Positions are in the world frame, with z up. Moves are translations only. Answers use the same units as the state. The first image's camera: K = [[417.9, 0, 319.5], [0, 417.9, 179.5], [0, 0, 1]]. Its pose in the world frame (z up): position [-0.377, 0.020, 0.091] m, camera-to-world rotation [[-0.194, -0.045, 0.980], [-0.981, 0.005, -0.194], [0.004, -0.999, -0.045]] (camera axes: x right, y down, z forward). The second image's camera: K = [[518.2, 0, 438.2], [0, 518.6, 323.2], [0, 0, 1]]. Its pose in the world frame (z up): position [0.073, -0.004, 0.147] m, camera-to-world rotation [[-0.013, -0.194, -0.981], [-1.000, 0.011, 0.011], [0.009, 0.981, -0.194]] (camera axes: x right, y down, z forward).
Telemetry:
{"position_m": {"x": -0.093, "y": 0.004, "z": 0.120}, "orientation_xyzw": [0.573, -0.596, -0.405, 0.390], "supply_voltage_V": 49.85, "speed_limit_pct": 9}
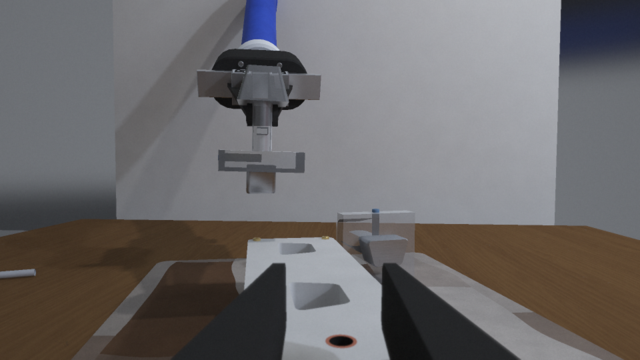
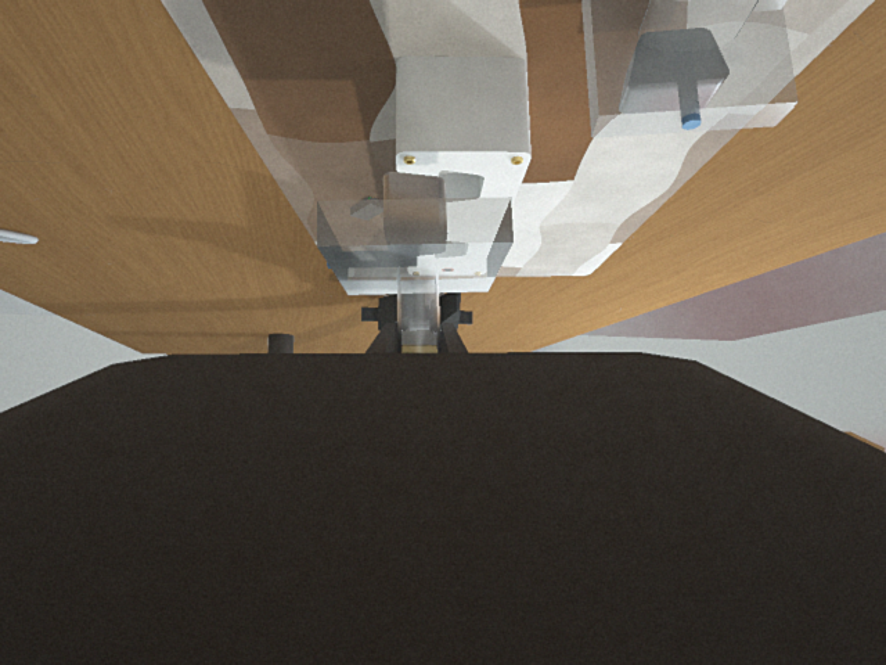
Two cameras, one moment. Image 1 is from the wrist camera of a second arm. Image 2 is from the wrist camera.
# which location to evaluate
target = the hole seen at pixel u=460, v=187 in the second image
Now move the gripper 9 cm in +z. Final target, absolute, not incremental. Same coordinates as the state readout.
{"x": -0.093, "y": 0.004, "z": 0.210}
